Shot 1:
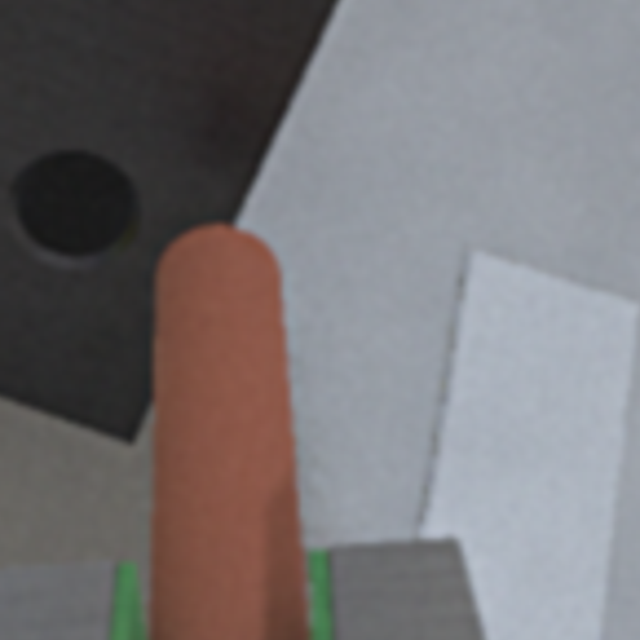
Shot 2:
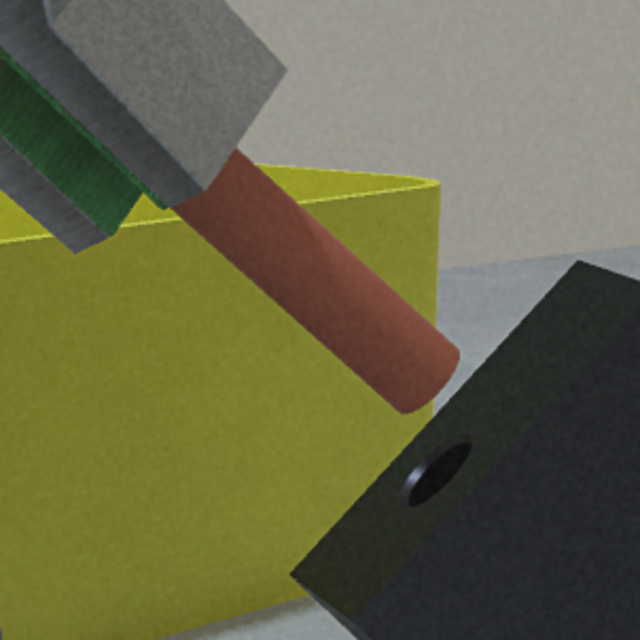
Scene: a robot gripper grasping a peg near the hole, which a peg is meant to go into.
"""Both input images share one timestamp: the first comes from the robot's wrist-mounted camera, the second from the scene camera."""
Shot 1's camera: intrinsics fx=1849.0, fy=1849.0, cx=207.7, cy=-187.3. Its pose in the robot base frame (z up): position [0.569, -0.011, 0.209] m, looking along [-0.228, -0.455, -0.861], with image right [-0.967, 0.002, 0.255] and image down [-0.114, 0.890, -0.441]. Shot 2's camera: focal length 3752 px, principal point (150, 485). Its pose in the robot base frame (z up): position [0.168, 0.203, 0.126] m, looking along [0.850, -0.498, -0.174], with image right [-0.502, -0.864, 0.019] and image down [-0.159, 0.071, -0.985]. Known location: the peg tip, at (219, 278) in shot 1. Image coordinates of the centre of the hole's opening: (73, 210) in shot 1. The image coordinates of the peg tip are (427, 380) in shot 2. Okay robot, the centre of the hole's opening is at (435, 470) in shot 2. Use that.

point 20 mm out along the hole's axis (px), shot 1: (48, 338)
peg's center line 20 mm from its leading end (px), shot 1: (224, 443)
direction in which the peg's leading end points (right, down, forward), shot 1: [-0.01, -0.36, 0.93]
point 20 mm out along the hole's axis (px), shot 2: (323, 361)
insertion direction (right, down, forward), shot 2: [0.70, 0.66, 0.29]
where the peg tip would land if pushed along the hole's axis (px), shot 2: (500, 450)
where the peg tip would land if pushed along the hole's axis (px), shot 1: (222, 202)
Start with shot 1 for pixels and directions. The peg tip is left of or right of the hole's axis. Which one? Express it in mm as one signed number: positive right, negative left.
13
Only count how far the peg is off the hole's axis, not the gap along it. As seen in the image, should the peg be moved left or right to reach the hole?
Left
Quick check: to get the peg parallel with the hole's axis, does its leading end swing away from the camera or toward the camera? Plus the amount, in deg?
3 degrees away
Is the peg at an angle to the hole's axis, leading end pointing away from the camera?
no
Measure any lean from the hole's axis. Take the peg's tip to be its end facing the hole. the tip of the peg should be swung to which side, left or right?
right
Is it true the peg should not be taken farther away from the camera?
No
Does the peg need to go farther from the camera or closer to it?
Farther from the camera, by 3 mm.
